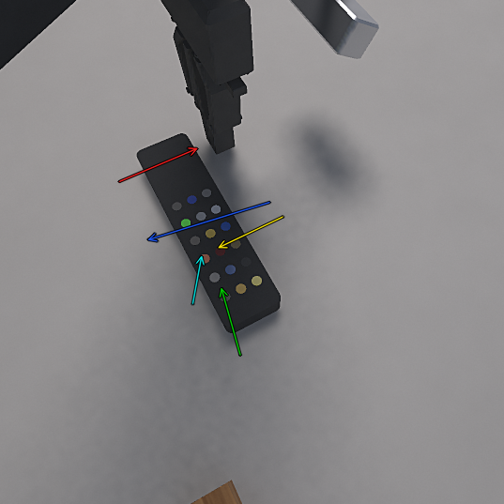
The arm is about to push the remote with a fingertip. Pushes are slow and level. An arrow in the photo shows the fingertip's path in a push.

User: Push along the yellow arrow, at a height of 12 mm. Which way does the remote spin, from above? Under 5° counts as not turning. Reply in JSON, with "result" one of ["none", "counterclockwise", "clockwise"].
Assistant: {"result": "clockwise"}
